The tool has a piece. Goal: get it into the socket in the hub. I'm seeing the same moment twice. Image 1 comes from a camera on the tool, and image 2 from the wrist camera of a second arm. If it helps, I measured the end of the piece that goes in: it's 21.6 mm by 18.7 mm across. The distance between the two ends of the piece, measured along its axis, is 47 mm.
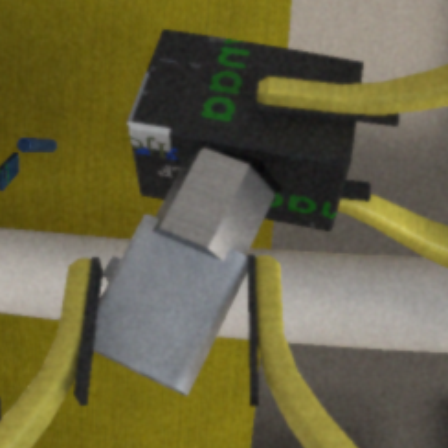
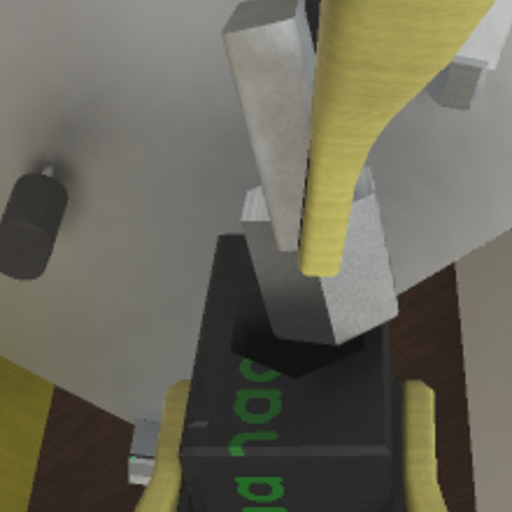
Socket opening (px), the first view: (232, 179)
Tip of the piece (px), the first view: (230, 175)
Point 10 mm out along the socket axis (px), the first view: (223, 217)
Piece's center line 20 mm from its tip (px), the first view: (190, 254)
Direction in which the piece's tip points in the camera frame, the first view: [0.43, -0.85, 0.30]
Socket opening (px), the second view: (298, 323)
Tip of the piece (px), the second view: (336, 309)
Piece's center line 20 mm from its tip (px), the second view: (307, 190)
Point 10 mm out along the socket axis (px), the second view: (293, 274)
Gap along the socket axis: 0.28 cm
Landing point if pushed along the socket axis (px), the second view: (337, 322)
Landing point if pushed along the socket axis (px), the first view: (233, 164)
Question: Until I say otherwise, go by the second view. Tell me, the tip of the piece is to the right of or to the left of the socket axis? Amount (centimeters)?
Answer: Right, 0.60 cm
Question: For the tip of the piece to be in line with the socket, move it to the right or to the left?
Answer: Left
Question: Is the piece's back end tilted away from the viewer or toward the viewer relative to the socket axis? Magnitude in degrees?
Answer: Away, 14°
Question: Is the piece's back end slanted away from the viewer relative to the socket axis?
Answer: Yes
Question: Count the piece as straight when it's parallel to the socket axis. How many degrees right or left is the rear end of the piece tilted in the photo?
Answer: 8° left.
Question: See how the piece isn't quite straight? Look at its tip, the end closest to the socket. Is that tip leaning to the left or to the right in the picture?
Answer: Right
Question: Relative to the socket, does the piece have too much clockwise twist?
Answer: No.
